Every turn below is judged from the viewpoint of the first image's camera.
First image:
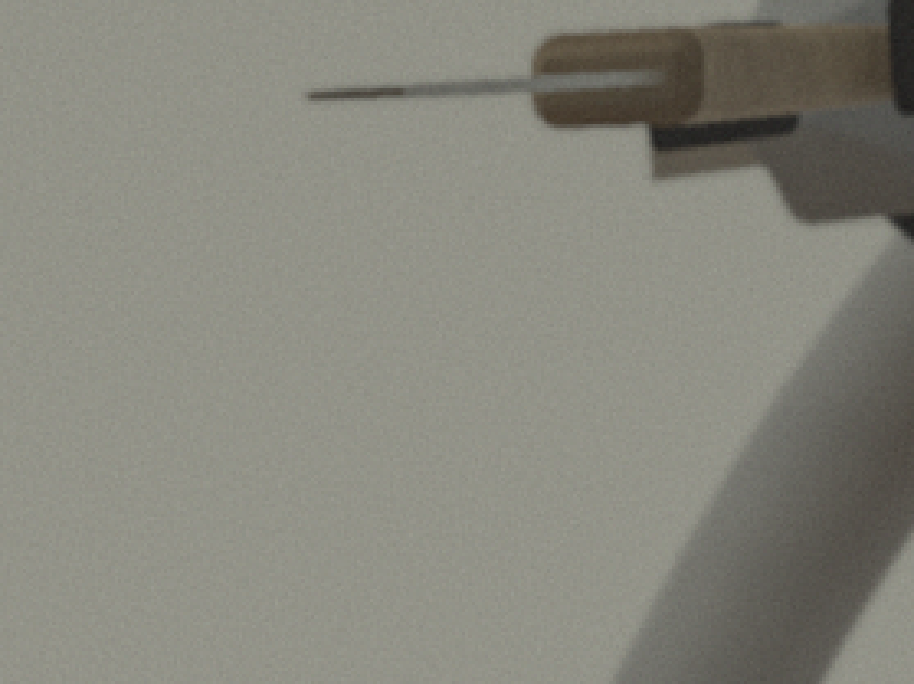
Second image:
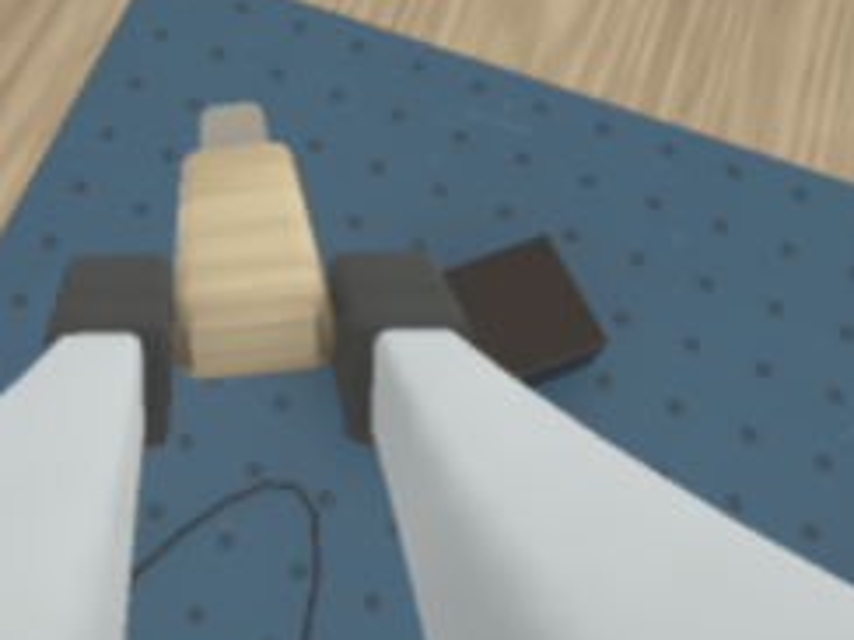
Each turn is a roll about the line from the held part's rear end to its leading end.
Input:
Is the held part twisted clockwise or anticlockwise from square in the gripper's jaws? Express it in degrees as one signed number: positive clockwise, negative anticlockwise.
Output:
6
